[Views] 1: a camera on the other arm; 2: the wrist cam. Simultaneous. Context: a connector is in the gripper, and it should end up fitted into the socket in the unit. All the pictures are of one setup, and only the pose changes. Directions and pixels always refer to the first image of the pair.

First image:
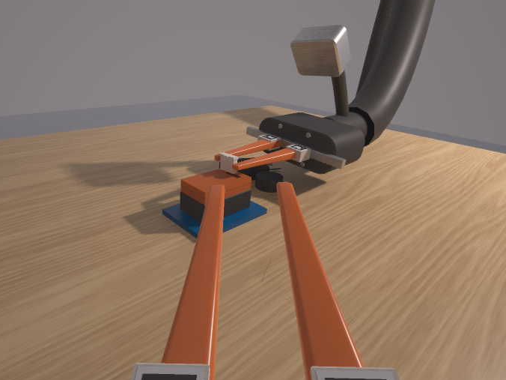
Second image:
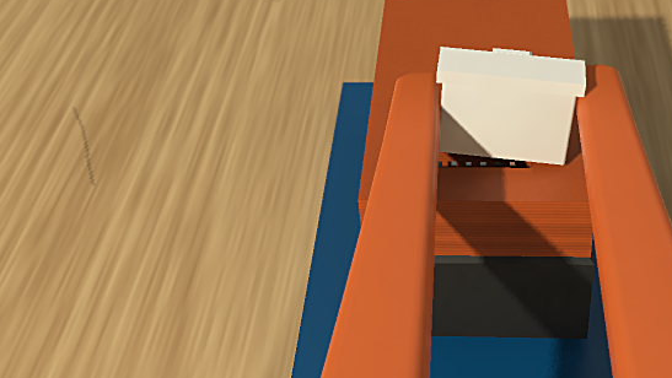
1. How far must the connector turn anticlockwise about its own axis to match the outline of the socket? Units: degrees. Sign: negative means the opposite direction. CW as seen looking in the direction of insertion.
4

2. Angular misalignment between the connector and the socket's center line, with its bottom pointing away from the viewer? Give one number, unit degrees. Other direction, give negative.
-3

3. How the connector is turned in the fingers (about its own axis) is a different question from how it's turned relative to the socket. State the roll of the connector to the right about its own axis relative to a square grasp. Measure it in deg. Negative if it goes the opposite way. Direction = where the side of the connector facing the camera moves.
-4

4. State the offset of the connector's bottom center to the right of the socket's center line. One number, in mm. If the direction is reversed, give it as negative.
-3.0

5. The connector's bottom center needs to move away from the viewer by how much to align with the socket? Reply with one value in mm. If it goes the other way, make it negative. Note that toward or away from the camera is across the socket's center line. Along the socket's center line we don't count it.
-3.2

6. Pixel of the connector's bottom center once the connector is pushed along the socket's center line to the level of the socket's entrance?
(228,172)

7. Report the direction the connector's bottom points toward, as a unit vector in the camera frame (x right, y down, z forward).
[0.01, 0.95, 0.32]

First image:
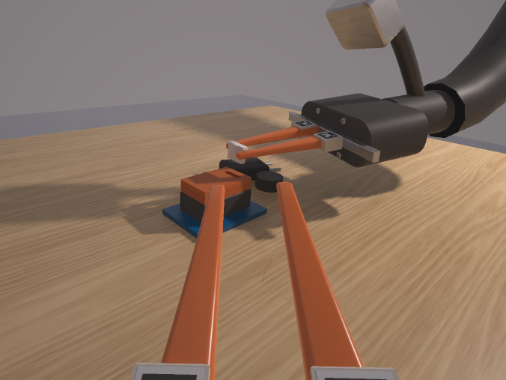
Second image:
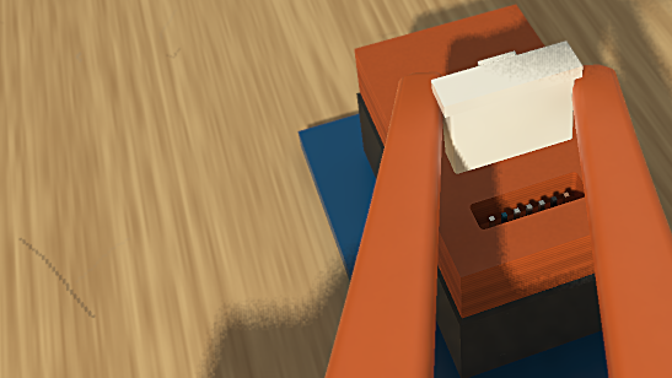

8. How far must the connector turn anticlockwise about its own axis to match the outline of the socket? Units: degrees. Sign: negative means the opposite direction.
2

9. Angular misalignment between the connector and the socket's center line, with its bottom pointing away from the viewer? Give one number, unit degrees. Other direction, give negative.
2

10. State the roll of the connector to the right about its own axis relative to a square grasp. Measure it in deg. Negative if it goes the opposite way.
20

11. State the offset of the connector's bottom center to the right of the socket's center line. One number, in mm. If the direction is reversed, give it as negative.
2.4

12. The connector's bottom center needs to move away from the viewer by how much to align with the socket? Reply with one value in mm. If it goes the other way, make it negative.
2.6

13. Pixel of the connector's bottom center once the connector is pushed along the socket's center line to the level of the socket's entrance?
(234,175)

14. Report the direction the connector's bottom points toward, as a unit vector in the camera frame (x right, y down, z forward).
[-0.07, 0.91, 0.41]

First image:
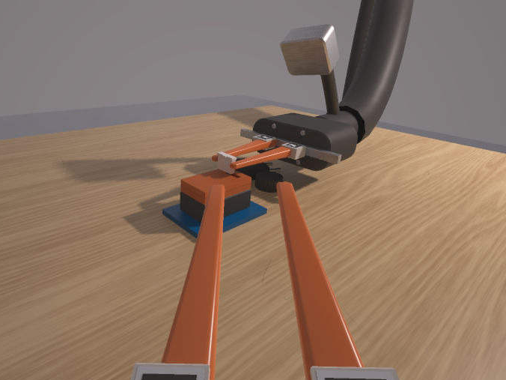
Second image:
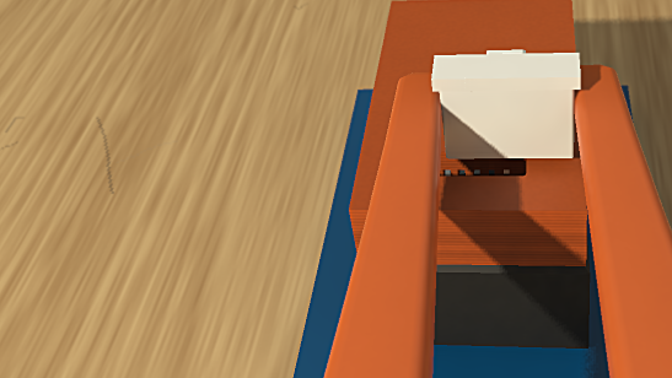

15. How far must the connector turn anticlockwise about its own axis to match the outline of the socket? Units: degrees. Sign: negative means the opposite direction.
0

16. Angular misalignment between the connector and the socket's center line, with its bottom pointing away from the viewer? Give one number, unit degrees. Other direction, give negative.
-1

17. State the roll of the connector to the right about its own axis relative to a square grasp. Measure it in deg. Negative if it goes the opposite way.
-3

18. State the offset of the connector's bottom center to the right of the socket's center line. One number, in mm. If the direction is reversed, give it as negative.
-5.6

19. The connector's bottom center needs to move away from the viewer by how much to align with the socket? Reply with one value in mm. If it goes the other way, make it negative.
-3.6

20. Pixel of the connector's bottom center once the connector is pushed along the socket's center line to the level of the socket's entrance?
(225,172)

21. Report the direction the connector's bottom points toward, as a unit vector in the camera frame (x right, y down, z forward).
[-0.05, 0.93, 0.37]
